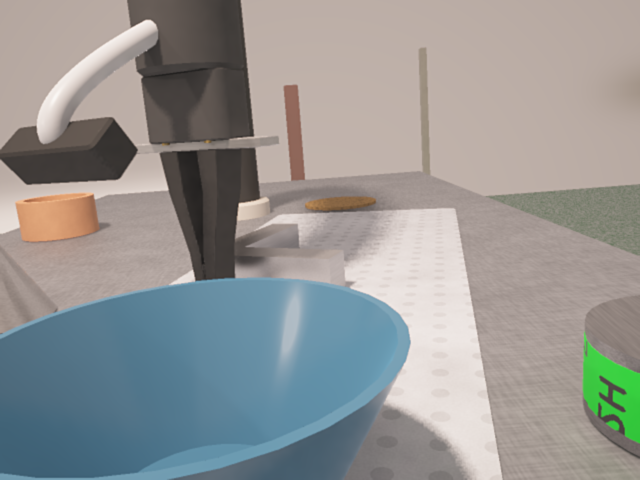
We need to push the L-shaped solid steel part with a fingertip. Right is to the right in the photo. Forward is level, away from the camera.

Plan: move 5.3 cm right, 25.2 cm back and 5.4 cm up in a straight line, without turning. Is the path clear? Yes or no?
No
